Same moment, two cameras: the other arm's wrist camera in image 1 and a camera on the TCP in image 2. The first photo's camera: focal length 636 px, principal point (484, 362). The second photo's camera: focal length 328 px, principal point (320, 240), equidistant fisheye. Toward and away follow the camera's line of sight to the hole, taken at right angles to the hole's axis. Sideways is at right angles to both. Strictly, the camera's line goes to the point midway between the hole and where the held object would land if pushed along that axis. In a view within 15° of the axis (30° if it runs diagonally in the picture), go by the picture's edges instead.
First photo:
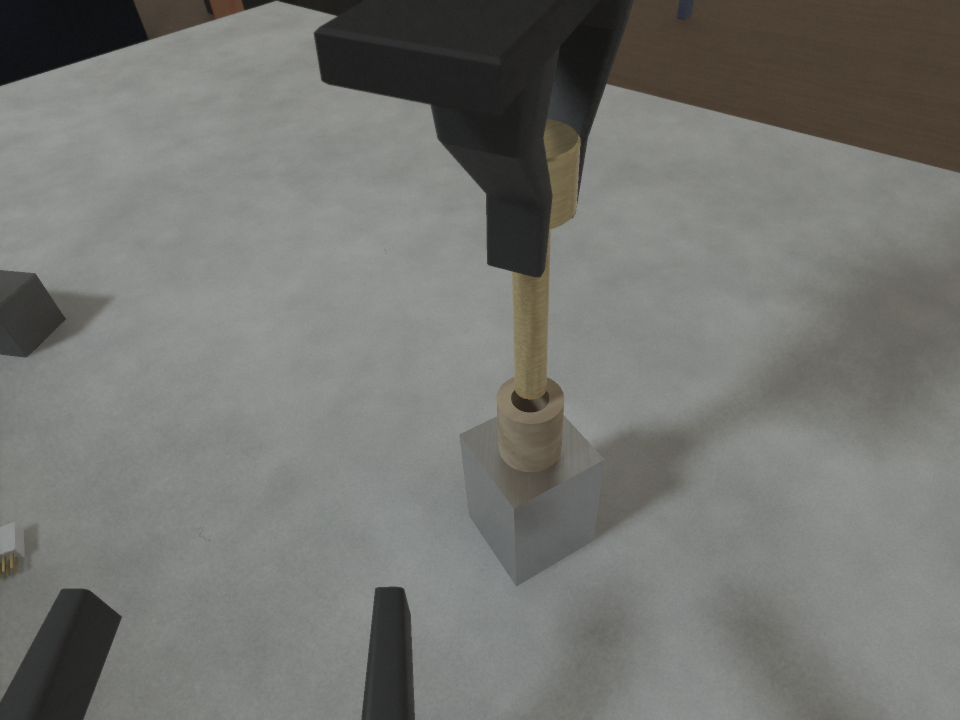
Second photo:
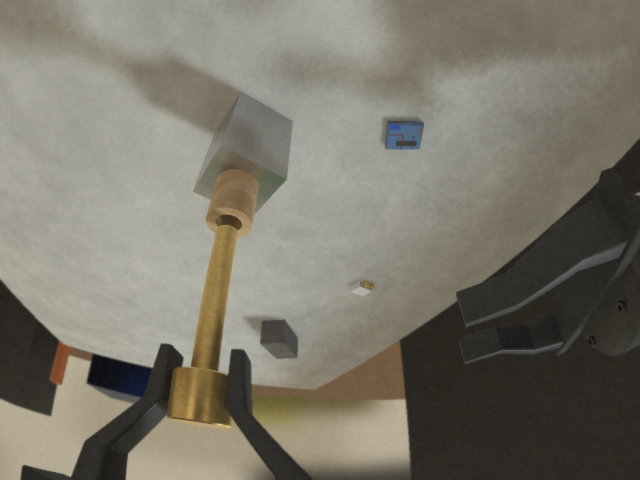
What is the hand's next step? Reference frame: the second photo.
It's lined up and straight, so slide it straight in.
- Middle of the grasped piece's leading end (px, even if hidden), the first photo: (530, 390)
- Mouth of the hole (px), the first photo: (530, 397)
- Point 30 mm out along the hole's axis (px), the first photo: (530, 316)
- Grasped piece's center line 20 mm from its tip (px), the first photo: (530, 336)
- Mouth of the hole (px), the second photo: (228, 223)
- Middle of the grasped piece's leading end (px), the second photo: (227, 229)
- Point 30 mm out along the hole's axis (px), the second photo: (215, 289)
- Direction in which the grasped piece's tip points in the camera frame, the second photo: [-0.01, -0.80, 0.60]
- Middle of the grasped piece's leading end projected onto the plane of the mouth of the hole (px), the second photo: (228, 223)
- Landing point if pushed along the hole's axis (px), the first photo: (530, 398)
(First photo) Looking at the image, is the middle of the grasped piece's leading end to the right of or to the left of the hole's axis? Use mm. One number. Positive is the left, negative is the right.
-0.1
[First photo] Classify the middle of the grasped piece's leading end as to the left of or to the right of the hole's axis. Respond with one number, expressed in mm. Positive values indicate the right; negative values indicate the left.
0.1
